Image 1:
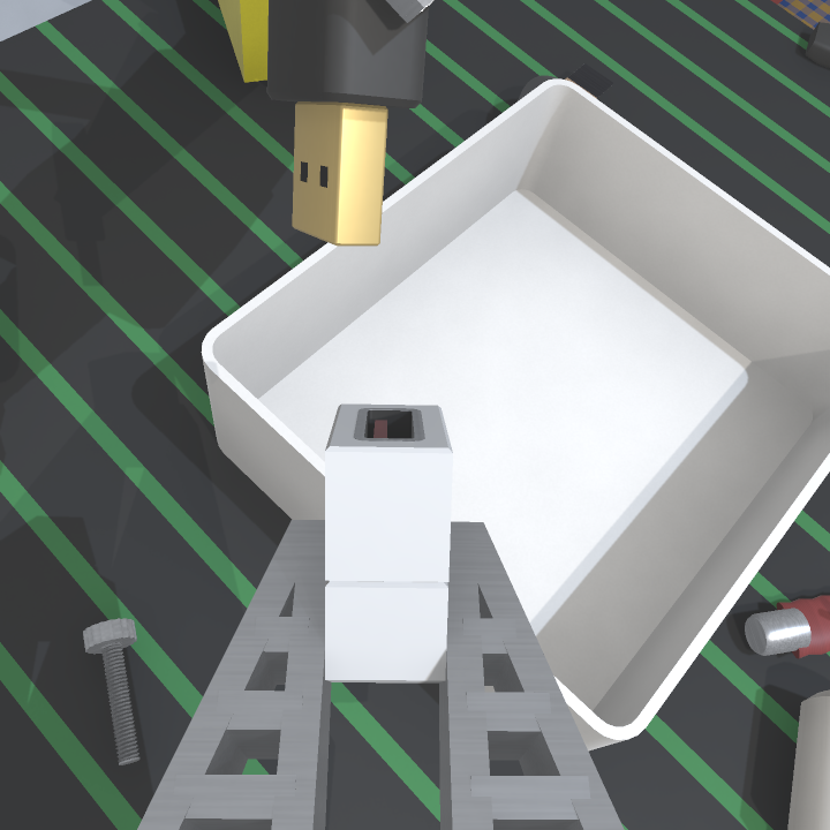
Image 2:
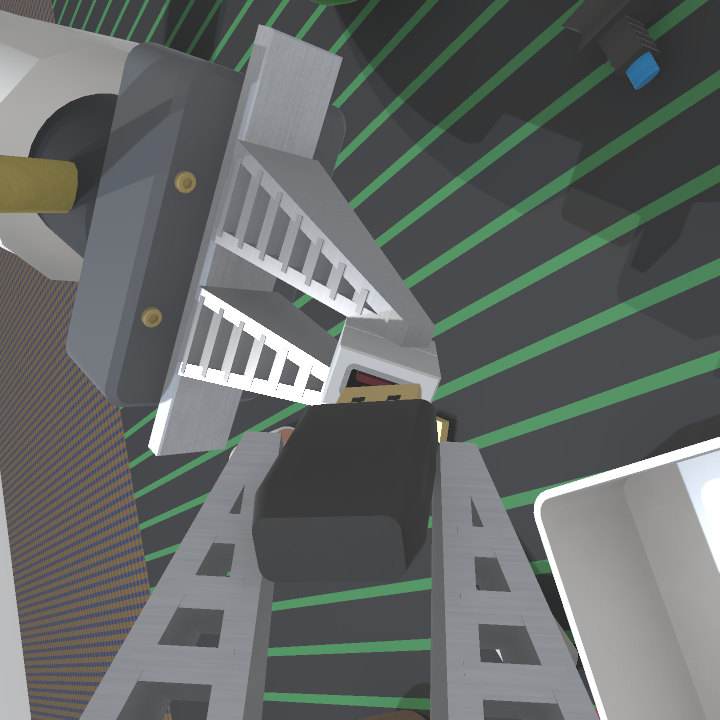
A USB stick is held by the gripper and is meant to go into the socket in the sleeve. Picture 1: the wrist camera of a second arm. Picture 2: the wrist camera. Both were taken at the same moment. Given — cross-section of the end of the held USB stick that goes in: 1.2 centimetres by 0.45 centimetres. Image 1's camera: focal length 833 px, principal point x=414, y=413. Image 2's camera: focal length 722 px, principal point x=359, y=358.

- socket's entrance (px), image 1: x=389, y=423
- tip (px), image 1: x=333, y=236
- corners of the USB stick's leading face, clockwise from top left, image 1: x=291, y=228, x=333, y=228, x=381, y=246, x=334, y=246
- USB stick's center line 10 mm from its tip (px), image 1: x=338, y=126
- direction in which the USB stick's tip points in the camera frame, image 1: [-0.07, 0.94, 0.32]
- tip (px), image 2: x=383, y=398
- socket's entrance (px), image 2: x=380, y=390
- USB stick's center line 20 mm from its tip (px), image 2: x=362, y=455
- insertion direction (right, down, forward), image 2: [0.05, -0.31, 0.95]
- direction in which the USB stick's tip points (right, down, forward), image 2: [0.16, -0.32, 0.93]
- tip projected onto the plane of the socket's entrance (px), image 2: x=384, y=361
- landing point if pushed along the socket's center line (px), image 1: x=333, y=425

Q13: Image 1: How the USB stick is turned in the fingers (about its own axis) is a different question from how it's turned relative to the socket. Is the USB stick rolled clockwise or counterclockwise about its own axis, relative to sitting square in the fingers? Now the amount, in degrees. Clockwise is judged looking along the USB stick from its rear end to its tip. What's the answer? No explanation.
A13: 10° counterclockwise

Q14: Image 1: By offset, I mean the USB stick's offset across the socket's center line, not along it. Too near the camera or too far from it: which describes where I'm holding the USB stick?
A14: Too near the camera.

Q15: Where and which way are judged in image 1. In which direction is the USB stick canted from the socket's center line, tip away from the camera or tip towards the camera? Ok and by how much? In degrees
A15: 6° away

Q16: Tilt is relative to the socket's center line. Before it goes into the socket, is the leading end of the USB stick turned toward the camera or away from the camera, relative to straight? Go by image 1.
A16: away

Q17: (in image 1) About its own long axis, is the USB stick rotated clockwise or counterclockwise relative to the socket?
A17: counterclockwise

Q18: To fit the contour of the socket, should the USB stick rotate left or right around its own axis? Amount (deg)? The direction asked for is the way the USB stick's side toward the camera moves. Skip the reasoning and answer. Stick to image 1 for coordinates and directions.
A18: 25° left

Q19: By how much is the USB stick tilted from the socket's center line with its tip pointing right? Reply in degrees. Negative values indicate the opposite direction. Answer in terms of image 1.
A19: -3

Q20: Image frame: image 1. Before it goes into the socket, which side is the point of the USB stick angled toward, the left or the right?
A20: It's angled toward the left.

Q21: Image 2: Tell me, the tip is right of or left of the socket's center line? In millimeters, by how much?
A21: 1 mm right
